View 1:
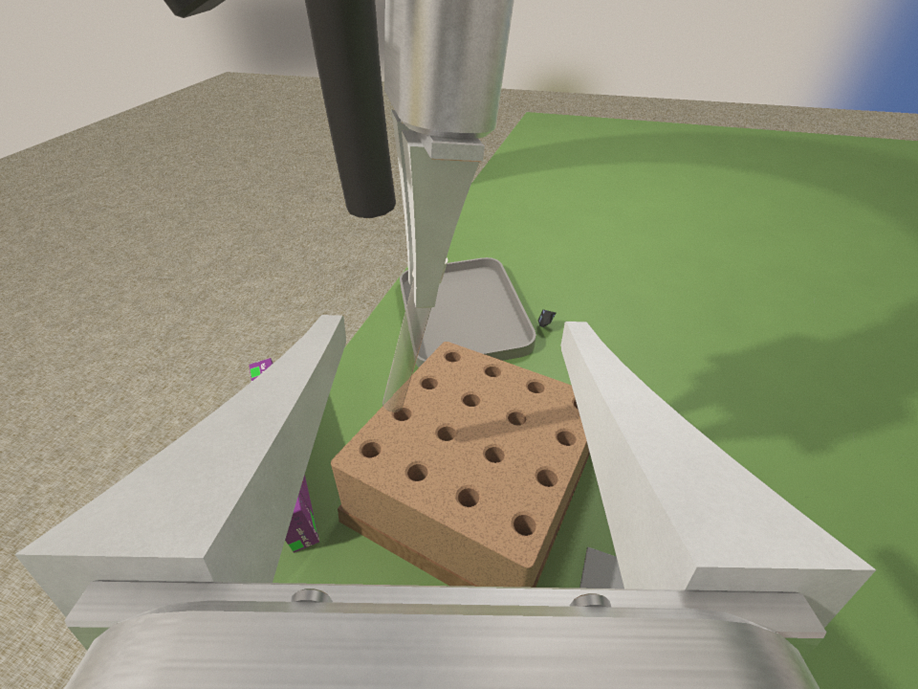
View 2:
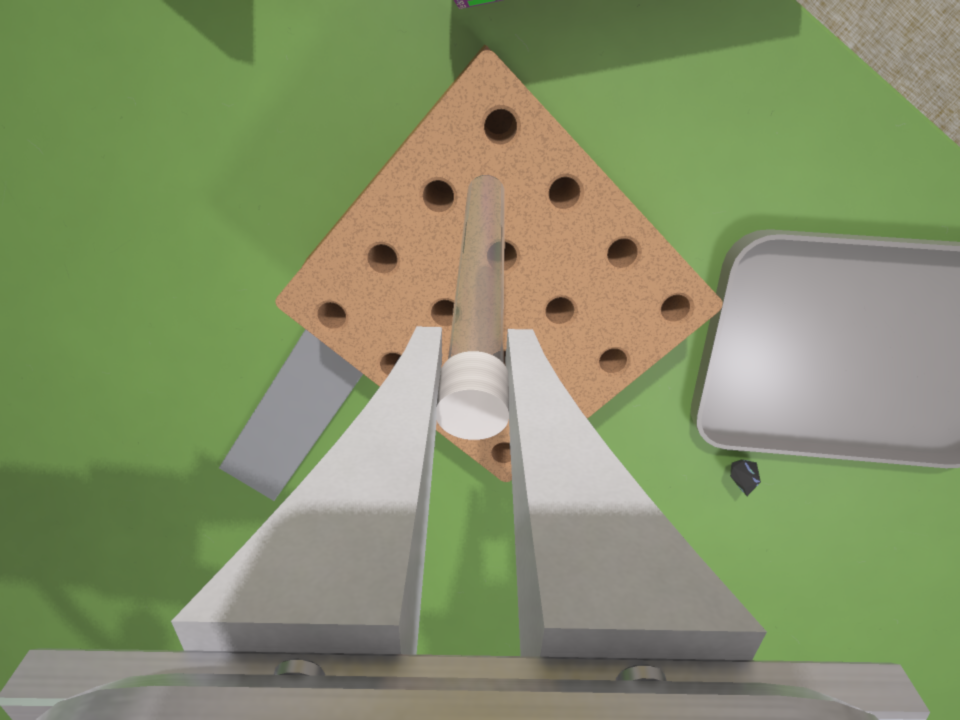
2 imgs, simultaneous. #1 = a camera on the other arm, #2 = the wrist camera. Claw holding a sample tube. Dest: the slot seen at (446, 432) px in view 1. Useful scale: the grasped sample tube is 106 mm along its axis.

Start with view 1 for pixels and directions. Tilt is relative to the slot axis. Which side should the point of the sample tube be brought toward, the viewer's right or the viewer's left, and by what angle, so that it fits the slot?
The viewer's right, 15.4°
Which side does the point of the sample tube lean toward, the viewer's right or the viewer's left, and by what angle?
The viewer's left, 15.4°
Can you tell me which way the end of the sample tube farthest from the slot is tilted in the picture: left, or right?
Right
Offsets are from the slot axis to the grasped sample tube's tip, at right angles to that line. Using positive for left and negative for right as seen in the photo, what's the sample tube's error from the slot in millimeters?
+35 mm
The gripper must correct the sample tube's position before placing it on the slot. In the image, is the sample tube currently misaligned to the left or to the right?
To the left
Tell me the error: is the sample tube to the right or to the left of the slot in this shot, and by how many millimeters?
To the left, 35 millimeters
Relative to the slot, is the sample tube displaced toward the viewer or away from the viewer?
Toward the viewer
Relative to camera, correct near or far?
Far
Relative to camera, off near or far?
Near
